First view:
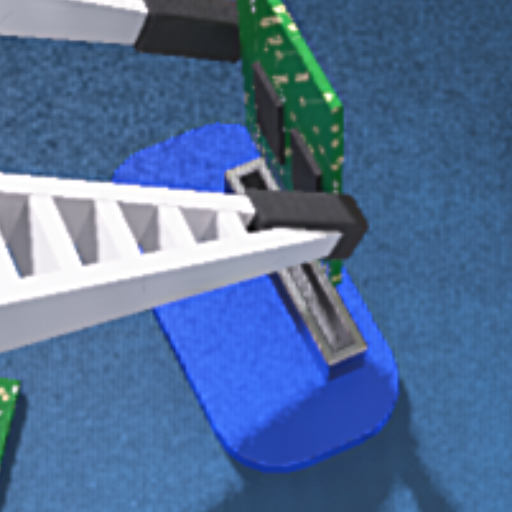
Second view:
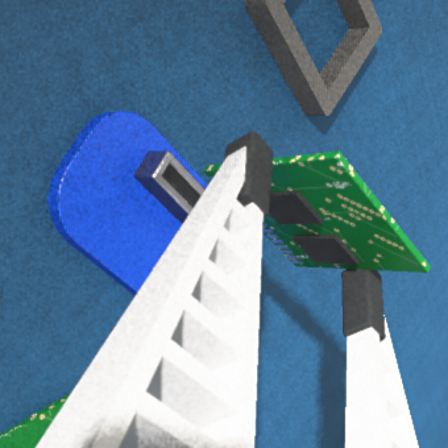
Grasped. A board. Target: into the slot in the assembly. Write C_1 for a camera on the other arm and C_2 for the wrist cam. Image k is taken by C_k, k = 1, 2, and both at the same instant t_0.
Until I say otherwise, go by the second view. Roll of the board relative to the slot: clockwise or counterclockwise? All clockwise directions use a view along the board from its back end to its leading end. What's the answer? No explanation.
clockwise

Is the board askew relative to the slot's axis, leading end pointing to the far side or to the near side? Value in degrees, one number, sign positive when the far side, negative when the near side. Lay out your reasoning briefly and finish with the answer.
Leading end at (253, 219)
30 mm back along its center line: (353, 216)
If it were straight, that would be at (364, 229)
The difference has a component of 11.0 px to the near side
At about 2.83 px/mm, that's 11.0 / 2.83 = 3.9 mm
Its back end leans asin(3.9 / 30) = 7° that way, so its leading end points to the far side
Final answer: 7

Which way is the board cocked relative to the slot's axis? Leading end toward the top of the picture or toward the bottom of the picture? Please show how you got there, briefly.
Leading end at (253, 219)
30 mm back along its center line: (353, 216)
If it were straight, that would be at (364, 229)
The difference has a component of 11.5 px toward the top of the picture
At about 5.07 px/mm, that's 11.5 / 5.07 = 2.3 mm
Its back end leans asin(2.3 / 30) = 4° that way, so its leading end points toward the bottom of the picture
Final answer: down
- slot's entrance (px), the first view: (295, 257)
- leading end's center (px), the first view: (293, 205)
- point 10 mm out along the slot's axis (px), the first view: (298, 225)
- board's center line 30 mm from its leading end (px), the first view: (287, 66)
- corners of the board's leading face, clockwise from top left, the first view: (246, 131), (256, 128), (342, 284), (332, 288)
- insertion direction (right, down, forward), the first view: [-0.02, 0.30, 0.95]
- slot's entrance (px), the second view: (213, 217)
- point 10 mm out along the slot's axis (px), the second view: (243, 220)
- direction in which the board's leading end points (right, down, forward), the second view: [-0.70, -0.04, 0.71]
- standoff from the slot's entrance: 14.2 mm
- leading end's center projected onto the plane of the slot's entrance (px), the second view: (209, 215)
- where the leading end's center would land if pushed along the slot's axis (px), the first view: (289, 251)

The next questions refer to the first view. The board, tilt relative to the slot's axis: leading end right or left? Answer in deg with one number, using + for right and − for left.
5

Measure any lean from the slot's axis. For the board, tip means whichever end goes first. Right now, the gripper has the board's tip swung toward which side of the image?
Right
